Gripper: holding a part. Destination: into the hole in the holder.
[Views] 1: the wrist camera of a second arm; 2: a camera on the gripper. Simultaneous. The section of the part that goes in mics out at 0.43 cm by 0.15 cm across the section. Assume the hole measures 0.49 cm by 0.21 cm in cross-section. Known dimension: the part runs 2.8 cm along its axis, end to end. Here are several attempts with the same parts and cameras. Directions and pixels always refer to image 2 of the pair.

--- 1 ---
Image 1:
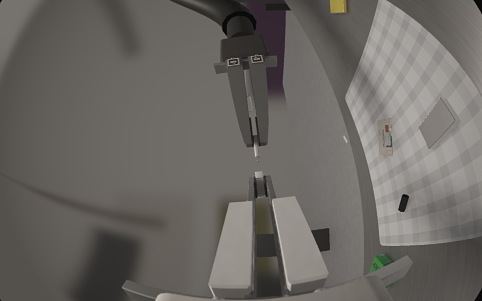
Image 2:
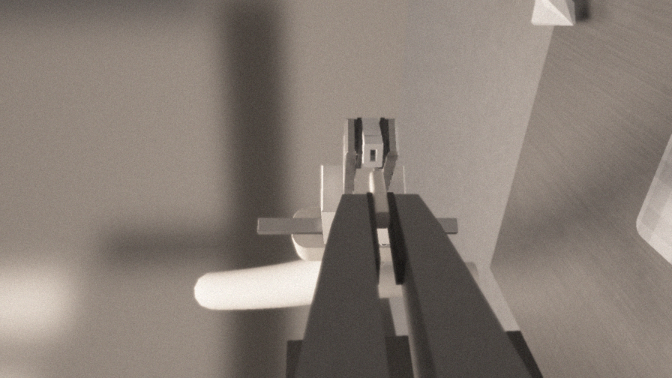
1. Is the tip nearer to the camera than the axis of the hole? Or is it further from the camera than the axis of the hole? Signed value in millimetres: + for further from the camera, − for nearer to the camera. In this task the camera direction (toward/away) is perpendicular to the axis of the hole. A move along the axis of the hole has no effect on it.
0
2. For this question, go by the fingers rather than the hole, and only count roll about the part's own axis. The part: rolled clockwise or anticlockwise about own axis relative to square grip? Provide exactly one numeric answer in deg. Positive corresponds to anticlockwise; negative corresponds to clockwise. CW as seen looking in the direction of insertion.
0.0
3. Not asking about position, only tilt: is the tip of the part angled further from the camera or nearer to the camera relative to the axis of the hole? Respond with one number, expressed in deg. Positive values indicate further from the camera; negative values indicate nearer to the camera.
0.0
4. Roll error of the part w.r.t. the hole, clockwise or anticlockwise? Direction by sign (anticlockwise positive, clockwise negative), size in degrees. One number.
0.0
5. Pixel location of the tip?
(375, 171)
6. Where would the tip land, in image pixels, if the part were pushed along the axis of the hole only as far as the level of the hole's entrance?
(373, 155)

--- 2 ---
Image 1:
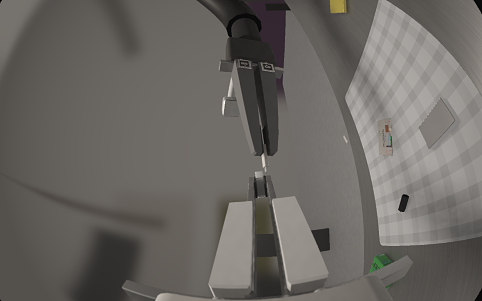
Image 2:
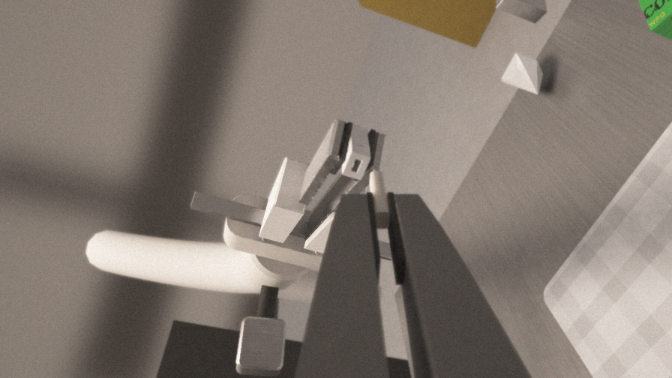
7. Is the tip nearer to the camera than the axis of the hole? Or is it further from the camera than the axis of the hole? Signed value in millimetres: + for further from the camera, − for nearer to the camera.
3
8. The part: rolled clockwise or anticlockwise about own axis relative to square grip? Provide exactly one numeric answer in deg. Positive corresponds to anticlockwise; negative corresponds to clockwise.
0.0
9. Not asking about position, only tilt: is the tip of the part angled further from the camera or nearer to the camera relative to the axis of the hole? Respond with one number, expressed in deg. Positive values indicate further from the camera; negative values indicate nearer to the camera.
0.0
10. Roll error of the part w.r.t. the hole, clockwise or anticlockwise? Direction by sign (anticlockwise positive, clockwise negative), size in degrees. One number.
18.8
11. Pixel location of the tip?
(375, 171)
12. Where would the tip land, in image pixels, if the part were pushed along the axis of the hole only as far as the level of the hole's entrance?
(375, 171)

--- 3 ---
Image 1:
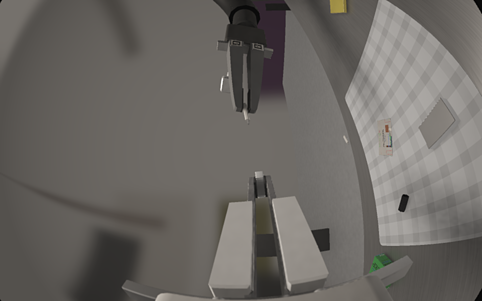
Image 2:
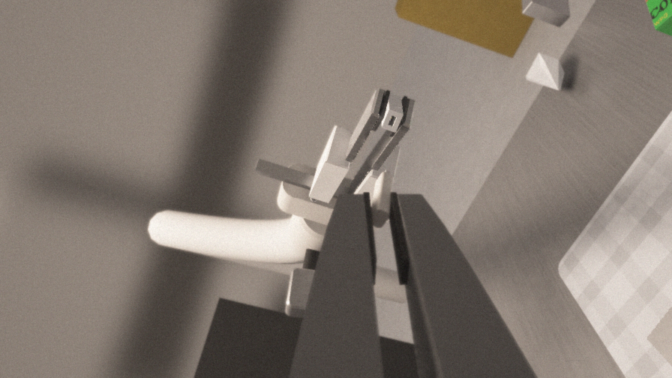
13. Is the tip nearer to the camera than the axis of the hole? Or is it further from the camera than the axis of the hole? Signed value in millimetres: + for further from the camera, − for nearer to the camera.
-6
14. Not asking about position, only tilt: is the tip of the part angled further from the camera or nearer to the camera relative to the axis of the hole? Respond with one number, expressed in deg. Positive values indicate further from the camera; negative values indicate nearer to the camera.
1.7
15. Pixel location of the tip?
(385, 173)
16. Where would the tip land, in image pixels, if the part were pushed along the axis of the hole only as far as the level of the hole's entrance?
(383, 110)

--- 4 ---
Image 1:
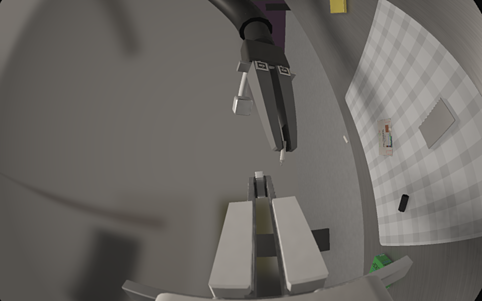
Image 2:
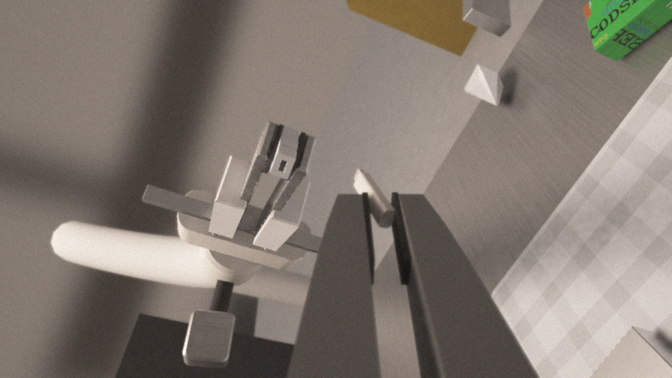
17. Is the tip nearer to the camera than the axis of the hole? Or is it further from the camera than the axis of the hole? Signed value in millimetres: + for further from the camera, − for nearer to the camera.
-5
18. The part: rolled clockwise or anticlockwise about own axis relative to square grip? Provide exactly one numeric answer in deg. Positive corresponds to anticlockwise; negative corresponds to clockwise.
-22.2
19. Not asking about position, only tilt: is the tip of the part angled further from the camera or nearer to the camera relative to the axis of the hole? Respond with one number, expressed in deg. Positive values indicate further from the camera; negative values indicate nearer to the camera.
1.8
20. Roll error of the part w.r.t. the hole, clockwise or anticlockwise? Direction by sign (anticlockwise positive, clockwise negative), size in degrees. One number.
-0.6
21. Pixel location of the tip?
(357, 172)
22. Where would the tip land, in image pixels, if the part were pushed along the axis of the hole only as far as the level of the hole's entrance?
(356, 160)

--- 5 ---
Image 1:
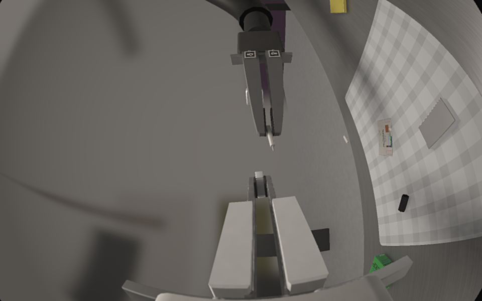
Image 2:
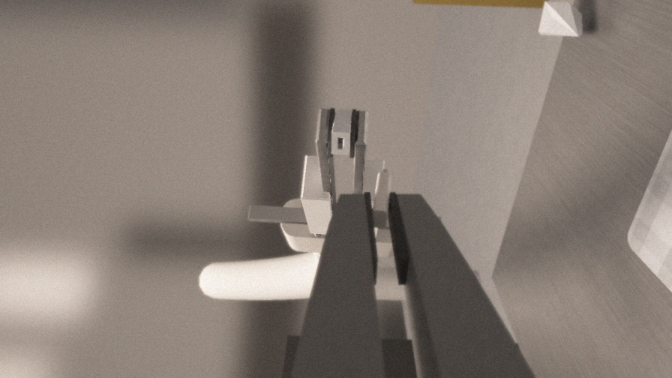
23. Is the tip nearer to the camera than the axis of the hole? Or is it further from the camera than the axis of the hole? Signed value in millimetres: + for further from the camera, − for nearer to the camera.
-1
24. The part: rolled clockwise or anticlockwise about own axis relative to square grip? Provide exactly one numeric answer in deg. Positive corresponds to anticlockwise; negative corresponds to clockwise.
-0.1
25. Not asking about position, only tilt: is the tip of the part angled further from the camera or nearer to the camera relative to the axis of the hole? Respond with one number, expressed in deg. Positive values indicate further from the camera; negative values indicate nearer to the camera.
0.8
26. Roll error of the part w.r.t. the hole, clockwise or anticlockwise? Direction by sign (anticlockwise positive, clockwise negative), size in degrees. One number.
1.3
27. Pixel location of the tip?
(385, 172)
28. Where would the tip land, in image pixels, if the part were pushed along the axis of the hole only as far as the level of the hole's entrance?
(384, 144)
